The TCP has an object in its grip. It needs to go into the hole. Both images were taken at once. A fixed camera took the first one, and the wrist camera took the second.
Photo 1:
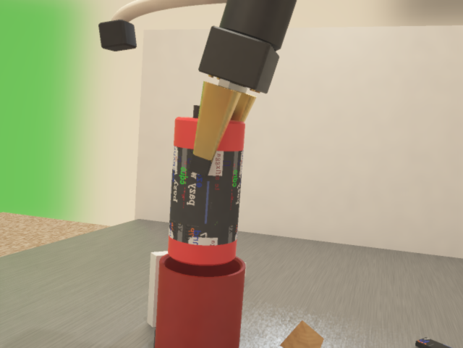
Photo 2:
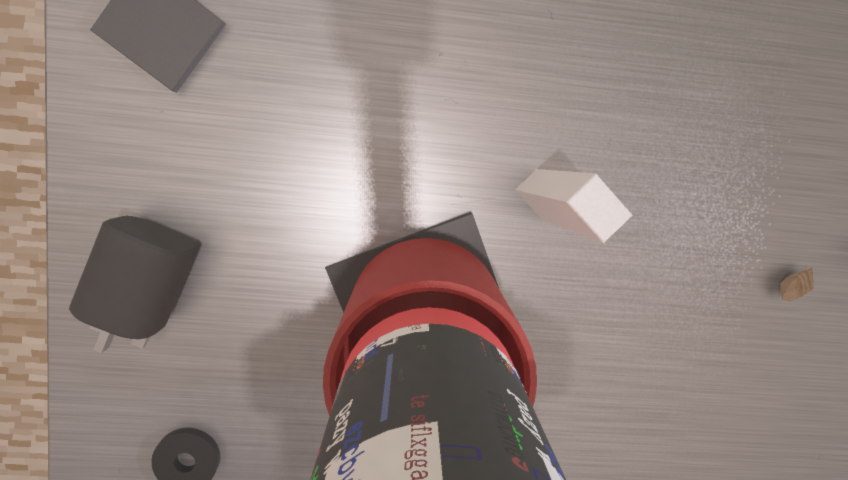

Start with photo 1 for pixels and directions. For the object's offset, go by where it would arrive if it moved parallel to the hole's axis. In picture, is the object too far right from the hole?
No
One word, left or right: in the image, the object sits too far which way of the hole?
left
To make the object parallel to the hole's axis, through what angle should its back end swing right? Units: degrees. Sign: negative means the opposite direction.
0.1
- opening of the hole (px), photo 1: [202, 262]
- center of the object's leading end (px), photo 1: [201, 255]
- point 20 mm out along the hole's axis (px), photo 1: [204, 242]
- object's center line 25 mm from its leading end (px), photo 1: [203, 230]
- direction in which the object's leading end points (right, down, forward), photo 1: [-0.07, 0.99, 0.13]
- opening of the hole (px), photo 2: [430, 384]
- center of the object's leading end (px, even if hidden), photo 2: [428, 389]
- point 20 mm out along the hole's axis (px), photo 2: [431, 409]
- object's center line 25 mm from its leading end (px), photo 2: [431, 423]
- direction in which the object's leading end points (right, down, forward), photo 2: [-0.02, -0.17, 0.98]
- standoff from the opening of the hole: 7.2 mm
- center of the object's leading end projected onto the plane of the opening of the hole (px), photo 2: [428, 381]
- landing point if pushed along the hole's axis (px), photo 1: [201, 262]
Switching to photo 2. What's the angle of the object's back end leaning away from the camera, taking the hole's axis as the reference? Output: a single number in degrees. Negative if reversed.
-0.1
